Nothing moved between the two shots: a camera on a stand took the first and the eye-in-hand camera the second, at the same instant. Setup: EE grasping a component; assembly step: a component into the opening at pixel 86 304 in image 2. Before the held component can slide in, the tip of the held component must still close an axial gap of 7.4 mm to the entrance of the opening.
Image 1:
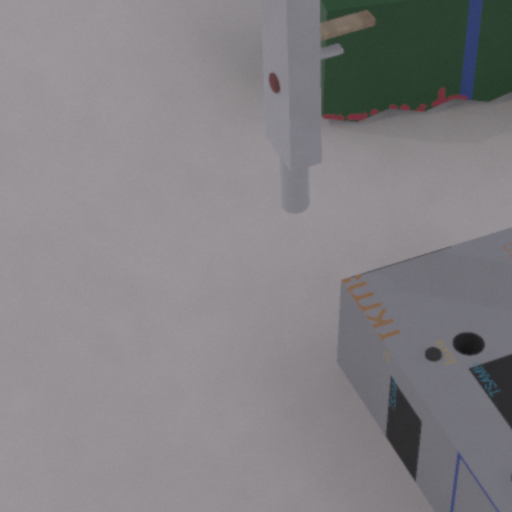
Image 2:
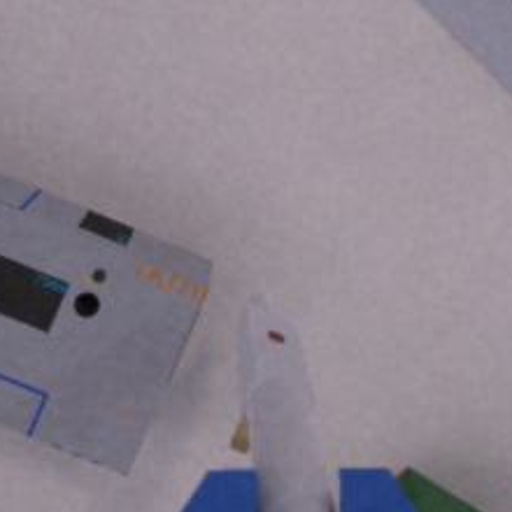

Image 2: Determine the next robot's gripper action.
Move the component 25 mm to the left and 8 mm further from the camera. Then push it straight in.
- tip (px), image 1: [295, 204]
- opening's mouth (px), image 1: [468, 343]
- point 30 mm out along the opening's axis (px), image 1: [493, 147]
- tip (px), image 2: [261, 304]
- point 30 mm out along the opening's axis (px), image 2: [44, 390]
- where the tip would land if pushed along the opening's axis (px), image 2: [260, 288]
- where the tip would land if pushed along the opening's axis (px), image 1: [293, 249]
